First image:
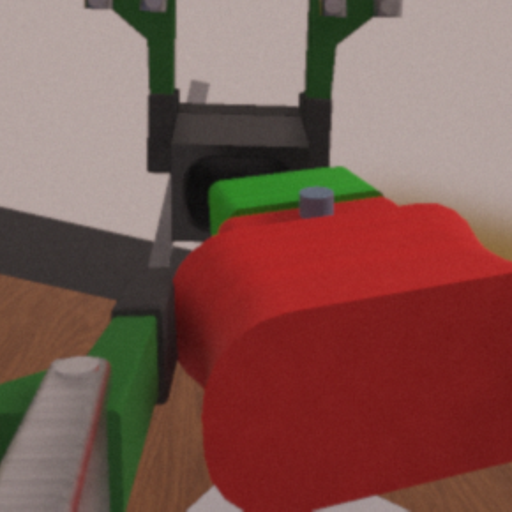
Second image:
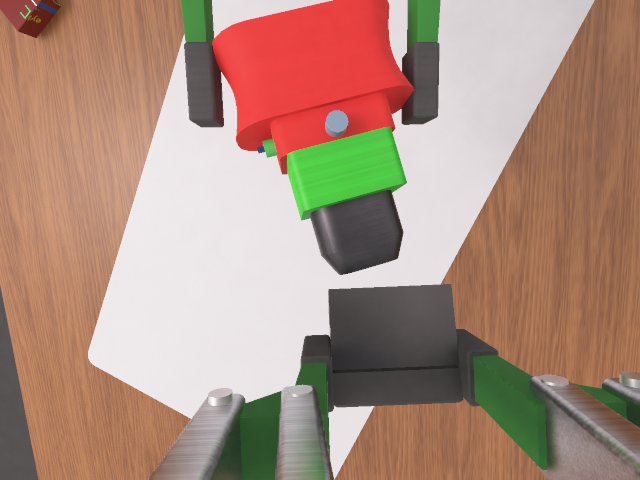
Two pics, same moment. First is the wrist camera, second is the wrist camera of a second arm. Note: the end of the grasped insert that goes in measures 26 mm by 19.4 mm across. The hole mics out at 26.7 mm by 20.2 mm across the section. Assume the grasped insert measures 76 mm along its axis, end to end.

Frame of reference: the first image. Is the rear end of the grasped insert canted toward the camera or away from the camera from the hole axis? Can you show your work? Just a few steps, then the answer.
Tip at x=256, y=204
50 mm back along its center line: x=336, y=300
If it were straight, that would be at x=267, y=342
The difference has a component of 31.7 px toward the camera
At about 4.85 px/mm, that's 31.7 / 4.85 = 6.5 mm
Its rear end leans asin(6.5 / 50) = 7° that way, so its tip points away from the camera
=> toward
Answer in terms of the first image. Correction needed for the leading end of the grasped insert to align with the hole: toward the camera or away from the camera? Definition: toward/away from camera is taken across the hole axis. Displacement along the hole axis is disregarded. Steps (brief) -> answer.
The first image: tip at x=256, y=204, hole at x=238, y=195
The second image: tip at x=367, y=266, hole at x=382, y=289
Let g be the gap along the axis, d the offset away from the first image's camera, and s the offset to the right in the first image
s ≈ 4.5 mm
In the first image it looks 2.2 mm out along the axis: 0.46 g + 0.89 d - 0.03 s = 2.2
In the second image it looks 7.4 mm out along the axis: 1.0 g - 0.04 d + 0.01 s = 7.4
Solving: g = 7.3 mm, d = -1.2 mm
=> away
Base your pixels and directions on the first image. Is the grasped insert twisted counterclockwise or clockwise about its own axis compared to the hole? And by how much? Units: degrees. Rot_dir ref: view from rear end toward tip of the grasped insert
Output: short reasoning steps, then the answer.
Across its tip, its midline runs from x=219, y=209 to x=293, y=199
Matched to the hole, that would run from x=219, y=207 to x=293, y=201
So it's rolled about 4° counterclockwise
=> counterclockwise, 4 degrees
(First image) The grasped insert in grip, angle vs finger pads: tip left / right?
left
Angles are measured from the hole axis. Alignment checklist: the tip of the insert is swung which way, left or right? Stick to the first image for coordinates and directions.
left
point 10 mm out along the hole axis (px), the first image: x=238, y=214
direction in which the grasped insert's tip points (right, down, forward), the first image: [-0.23, -0.16, 0.96]
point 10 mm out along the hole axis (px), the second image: x=380, y=257
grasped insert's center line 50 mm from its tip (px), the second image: x=323, y=115
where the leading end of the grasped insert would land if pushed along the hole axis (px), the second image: x=369, y=289
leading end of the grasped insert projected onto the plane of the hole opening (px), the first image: x=255, y=190
